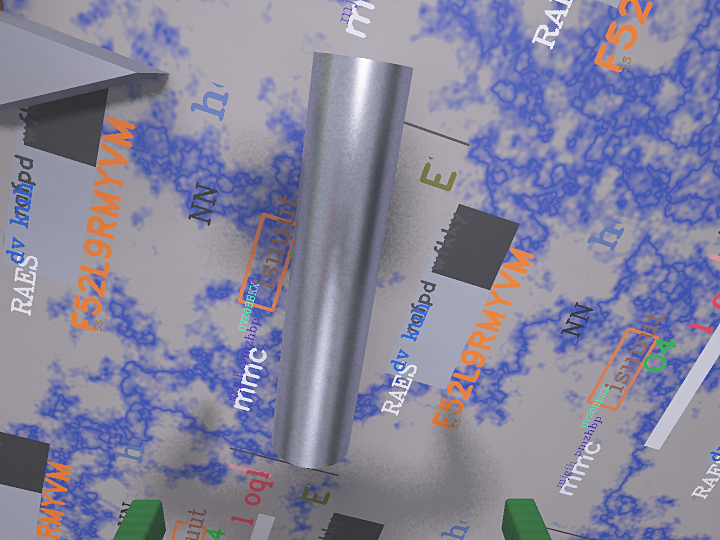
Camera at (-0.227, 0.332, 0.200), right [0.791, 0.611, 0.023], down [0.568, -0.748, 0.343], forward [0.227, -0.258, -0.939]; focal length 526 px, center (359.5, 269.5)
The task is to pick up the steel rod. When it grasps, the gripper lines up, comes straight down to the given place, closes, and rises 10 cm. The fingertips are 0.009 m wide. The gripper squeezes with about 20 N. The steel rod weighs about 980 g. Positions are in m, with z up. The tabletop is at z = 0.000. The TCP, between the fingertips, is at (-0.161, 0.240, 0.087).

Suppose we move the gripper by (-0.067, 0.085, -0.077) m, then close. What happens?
It swings in the fingers, since they grip too far from its center of mass.

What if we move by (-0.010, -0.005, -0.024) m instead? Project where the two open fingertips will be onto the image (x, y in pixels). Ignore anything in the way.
(155, 450) and (449, 450)
